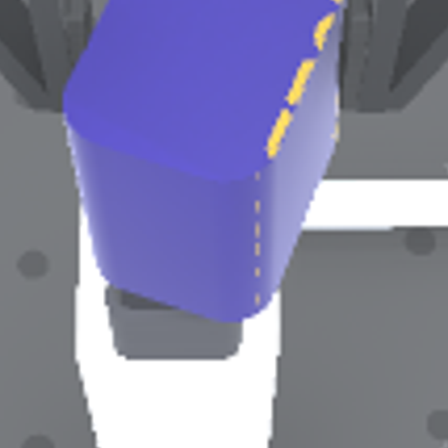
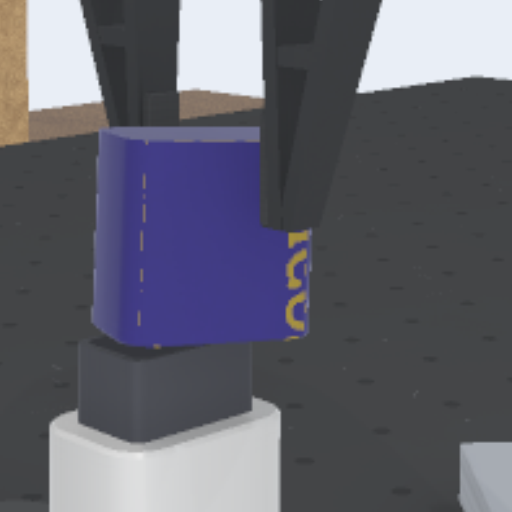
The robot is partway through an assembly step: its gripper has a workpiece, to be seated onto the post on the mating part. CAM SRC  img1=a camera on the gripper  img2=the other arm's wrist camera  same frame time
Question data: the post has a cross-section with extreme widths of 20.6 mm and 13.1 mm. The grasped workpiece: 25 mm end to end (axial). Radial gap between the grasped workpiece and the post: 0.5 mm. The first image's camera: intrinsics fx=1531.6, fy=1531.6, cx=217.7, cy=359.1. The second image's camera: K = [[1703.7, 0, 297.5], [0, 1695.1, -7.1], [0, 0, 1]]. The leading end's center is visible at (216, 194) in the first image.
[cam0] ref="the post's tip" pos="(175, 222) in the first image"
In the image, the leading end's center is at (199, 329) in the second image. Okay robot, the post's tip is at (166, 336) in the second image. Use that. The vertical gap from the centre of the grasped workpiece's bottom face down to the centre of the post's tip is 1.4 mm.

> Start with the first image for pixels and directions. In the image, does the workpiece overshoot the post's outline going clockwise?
Yes.
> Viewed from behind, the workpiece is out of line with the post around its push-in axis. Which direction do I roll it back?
Counterclockwise
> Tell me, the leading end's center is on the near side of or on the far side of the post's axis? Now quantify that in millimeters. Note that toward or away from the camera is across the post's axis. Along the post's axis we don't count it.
2.1 mm to the far side
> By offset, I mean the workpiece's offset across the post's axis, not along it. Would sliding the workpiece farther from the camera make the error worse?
Yes
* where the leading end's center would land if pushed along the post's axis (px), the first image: (216, 201)
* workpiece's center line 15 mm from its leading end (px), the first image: (212, 106)
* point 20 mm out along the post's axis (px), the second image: (166, 184)
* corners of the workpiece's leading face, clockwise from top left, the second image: (83, 320), (263, 310), (318, 338), (127, 349)
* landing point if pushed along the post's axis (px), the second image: (199, 339)
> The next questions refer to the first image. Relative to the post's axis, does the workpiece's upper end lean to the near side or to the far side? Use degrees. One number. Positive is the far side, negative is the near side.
4
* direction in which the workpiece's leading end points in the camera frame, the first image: [0.02, 0.41, 0.91]
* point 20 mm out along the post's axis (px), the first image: (169, 118)
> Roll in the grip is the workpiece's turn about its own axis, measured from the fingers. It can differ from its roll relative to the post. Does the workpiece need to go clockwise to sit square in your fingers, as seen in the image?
No
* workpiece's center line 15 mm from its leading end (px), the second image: (203, 213)
